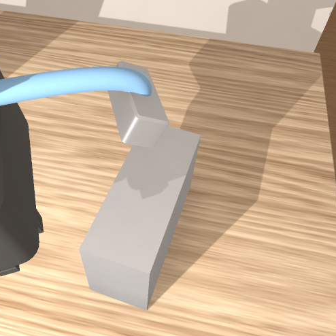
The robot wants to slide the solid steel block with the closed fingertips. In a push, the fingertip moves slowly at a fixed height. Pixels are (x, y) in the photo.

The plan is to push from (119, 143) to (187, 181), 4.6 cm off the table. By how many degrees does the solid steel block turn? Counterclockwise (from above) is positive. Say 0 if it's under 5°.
-41
